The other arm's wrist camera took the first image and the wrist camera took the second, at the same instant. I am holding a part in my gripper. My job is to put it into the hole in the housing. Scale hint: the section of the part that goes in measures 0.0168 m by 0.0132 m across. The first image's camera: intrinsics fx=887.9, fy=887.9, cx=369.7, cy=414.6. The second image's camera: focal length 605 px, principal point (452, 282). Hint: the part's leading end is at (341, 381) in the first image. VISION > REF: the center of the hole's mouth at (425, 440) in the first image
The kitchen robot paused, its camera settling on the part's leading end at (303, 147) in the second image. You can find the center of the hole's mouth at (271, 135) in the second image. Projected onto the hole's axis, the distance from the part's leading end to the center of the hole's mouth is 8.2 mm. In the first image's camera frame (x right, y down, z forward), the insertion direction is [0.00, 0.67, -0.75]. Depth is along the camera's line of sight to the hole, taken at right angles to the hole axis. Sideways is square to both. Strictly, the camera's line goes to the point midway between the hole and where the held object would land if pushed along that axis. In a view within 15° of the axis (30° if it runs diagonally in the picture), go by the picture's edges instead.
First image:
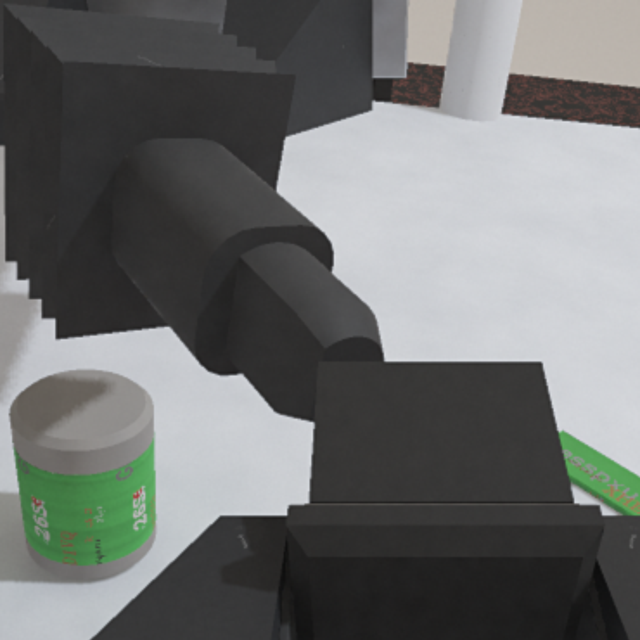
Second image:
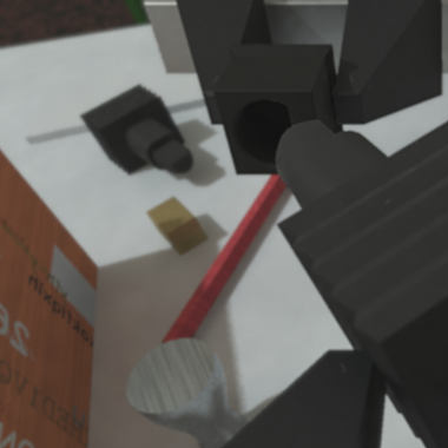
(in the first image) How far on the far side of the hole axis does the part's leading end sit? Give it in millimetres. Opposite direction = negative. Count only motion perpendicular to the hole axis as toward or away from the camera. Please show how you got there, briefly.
The first image: tip at (341, 381), hole at (425, 440)
The second image: tip at (303, 147), hole at (271, 135)
Let g be the gap along the axis, d the offset away from the first image's camera, and s the offset to the right in the first image
s ≈ -9.1 mm
In the first image it looks 7.3 mm out along the axis: 0.69 g - 0.72 d - 0.05 s = 7.3
In the second image it looks -0.6 mm out along the axis: 0.53 g + 0.74 d + 0.42 s = -0.6
Solving: g = 8.3 mm, d = -1.6 mm
=> -1.6
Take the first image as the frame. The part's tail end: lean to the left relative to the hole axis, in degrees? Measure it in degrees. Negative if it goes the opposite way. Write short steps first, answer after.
Tip at (341, 381)
50 mm back along its center line: (163, 197)
If it were straight, that would be at (349, 175)
The difference has a component of 180.3 px to the left
At about 6.58 px/mm, that's 180.3 / 6.58 = 27.4 mm
Its tail end leans asin(27.4 / 50) = 33° that way, so its tip points to the right
=> +33
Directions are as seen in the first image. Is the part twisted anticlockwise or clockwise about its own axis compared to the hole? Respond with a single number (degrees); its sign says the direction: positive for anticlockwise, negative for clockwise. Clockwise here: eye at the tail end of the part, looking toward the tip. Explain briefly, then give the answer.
Across its tip, its midline runs from (331, 422) to (352, 337)
Matched to the hole, that would run from (342, 419) to (340, 340)
So it's rolled about 15° anticlockwise
=> +15
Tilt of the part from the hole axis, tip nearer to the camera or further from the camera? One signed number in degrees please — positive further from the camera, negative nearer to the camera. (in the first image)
+2
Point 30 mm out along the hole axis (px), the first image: (414, 284)
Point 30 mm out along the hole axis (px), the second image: (239, 209)
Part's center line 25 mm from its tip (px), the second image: (354, 199)
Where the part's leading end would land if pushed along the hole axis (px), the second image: (310, 129)
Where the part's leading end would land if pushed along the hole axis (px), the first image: (340, 430)
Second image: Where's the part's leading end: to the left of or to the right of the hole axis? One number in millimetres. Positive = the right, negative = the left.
+7.4
